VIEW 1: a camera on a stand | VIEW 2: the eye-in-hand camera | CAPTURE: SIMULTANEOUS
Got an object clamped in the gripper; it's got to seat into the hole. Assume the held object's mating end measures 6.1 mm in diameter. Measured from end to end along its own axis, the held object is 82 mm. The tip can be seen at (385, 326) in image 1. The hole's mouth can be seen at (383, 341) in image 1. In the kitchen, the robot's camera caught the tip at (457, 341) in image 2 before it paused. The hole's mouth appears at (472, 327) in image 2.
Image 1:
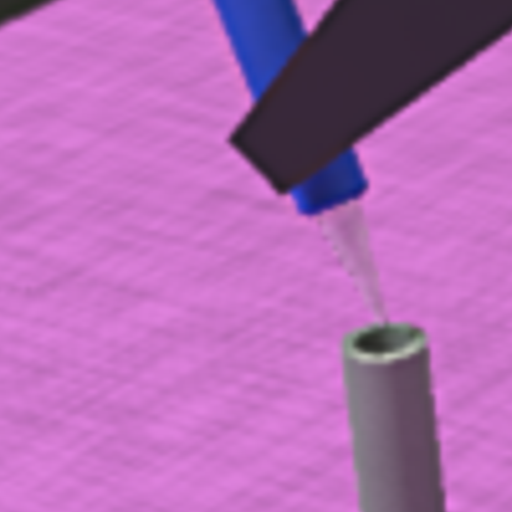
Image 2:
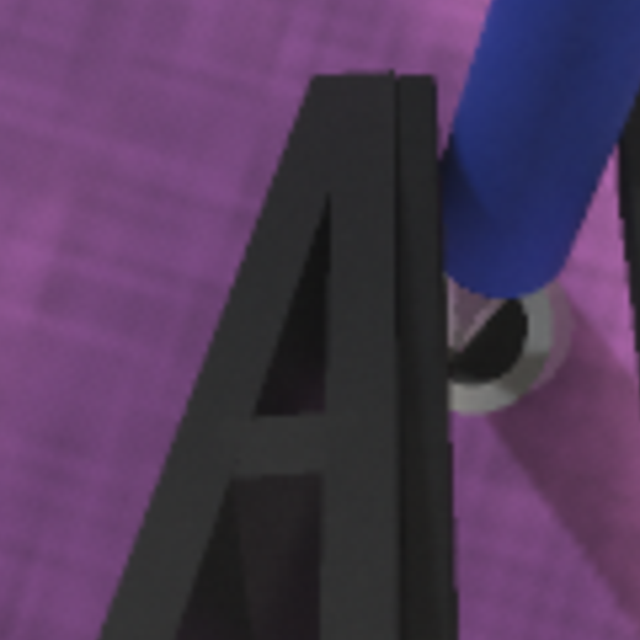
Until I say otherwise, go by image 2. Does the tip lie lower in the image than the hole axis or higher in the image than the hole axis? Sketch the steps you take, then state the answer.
Tip at (457, 341), hole at (472, 327)
Gap along the axis ≈ 2.5 mm
Pushed straight in, it lands at (460, 340)
Its miss has a component of 13.2 px toward the bottom of the picture
Scale that way ≈ 15.89 px/mm
Offset = 13.2 / 15.89 = 0.8 mm
Answer: lower

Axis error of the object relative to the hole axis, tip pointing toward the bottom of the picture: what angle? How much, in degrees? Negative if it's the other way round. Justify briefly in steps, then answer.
Tip at (457, 341)
30 mm back along its center line: (538, 119)
If it were straight, that would be at (410, 348)
The difference has a component of 230.4 px toward the top of the picture
At about 18.78 px/mm, that's 230.4 / 18.78 = 12.3 mm
Its tail end leans asin(12.3 / 30) = 24° that way, so its tip points toward the bottom of the picture
Answer: 24

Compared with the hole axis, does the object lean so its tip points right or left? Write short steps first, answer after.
Tip at (457, 341)
30 mm back along its center line: (538, 119)
If it were straight, that would be at (410, 348)
The difference has a component of 122.2 px right
At about 17.96 px/mm, that's 122.2 / 17.96 = 6.8 mm
Its tail end leans asin(6.8 / 30) = 13° that way, so its tip points left
Answer: left
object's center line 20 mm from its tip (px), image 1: (322, 172)
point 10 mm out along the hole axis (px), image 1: (375, 267)
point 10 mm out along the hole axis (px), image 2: (459, 328)
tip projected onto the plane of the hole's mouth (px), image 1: (387, 344)
